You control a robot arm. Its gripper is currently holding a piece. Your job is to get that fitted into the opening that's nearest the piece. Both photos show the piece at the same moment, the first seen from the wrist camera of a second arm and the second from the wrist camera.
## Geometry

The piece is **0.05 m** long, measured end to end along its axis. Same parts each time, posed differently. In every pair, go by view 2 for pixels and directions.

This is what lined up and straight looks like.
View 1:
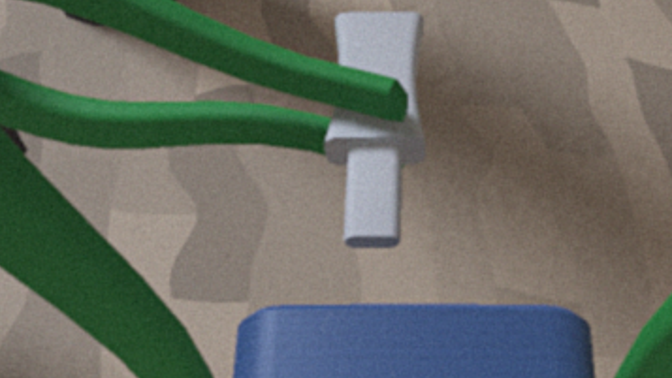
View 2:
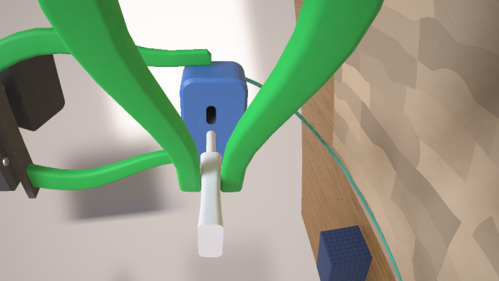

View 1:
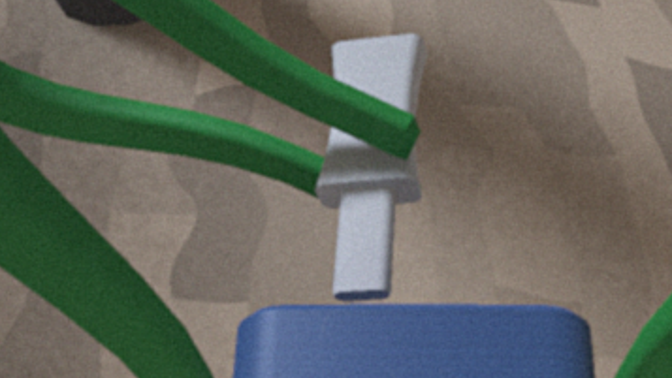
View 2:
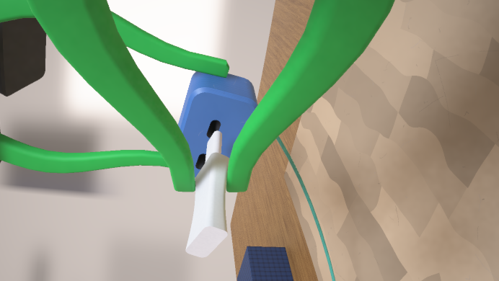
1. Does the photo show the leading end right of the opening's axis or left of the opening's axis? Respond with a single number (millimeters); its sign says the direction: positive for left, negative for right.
-0.4

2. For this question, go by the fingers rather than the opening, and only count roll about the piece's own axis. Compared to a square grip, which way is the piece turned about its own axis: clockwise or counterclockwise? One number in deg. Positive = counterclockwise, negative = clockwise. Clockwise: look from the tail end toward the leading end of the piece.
-26

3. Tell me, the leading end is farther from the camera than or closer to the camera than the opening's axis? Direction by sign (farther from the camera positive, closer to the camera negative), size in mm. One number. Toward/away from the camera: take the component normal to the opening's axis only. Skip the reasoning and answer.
-1.3

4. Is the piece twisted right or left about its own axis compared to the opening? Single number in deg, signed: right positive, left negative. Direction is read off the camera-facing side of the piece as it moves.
10

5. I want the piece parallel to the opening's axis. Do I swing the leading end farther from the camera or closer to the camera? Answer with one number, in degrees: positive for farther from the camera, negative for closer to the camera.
1
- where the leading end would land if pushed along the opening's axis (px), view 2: (214, 126)
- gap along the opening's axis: 8.4 mm
